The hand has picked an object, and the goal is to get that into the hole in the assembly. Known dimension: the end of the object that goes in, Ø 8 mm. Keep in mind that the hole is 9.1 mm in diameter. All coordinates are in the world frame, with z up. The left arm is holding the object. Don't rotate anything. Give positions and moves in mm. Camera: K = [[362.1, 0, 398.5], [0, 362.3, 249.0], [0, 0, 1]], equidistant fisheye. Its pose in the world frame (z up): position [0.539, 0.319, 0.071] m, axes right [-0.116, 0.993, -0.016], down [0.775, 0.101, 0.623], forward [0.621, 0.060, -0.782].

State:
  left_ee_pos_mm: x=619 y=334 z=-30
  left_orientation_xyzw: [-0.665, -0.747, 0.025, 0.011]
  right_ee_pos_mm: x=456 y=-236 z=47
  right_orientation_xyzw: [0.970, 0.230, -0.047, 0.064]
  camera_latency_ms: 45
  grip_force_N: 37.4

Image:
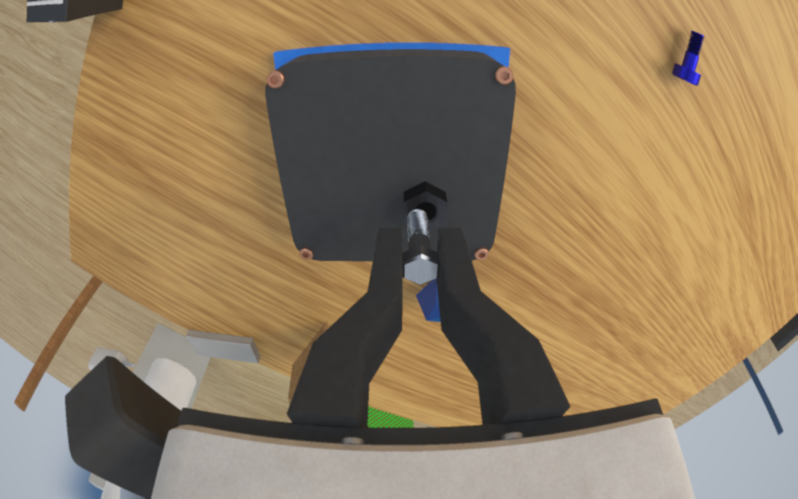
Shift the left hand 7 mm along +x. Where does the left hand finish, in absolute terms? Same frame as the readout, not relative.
x=626 y=334 z=-30
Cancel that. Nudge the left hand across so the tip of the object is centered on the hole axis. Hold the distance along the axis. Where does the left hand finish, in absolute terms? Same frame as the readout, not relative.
x=619 y=337 z=-30
